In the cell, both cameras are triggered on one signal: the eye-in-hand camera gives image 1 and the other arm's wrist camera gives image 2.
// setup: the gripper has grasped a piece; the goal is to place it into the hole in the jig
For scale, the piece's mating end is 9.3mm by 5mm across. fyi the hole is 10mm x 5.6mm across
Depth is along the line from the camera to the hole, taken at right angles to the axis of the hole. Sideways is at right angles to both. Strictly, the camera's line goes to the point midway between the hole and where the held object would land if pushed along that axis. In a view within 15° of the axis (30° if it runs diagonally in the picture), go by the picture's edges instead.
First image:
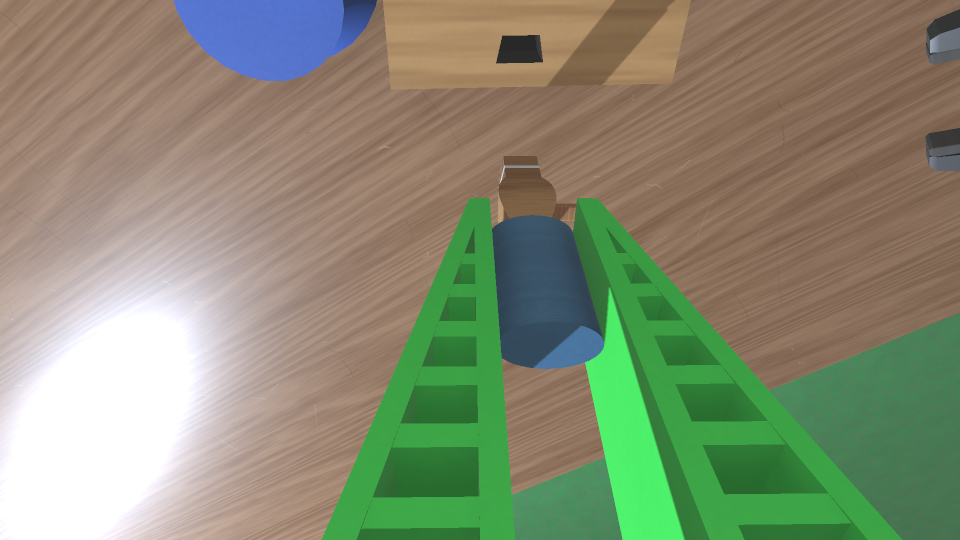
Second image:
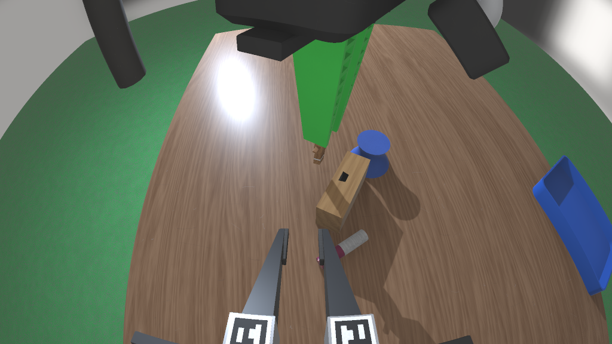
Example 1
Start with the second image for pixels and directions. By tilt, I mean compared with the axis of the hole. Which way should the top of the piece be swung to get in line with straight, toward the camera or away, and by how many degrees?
Toward the camera, 2.7°
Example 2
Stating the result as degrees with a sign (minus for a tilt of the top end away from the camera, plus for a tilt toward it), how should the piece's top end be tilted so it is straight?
+2.7°
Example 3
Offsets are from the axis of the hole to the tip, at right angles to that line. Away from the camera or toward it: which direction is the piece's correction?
Toward the camera.
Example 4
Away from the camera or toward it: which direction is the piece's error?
Away from the camera.
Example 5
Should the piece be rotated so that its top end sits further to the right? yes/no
no
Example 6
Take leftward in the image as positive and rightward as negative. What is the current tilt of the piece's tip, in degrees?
4.8°
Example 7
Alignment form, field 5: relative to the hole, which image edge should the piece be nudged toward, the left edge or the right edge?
Right edge
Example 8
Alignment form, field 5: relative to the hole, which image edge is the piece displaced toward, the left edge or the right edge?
Left edge
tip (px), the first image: (519, 166)
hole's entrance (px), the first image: (520, 49)
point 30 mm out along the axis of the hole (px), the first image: (546, 108)
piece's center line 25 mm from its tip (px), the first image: (529, 224)
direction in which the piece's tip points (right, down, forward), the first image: [-0.02, -0.58, 0.81]
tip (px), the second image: (318, 160)
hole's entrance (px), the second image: (343, 177)
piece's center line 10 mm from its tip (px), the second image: (320, 152)
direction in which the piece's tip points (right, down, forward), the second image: [-0.07, 0.62, 0.78]
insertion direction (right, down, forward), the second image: [0.02, 0.59, 0.81]
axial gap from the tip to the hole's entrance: 7.7 mm
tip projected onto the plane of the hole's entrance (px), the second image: (318, 166)
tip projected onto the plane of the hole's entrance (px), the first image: (514, 150)
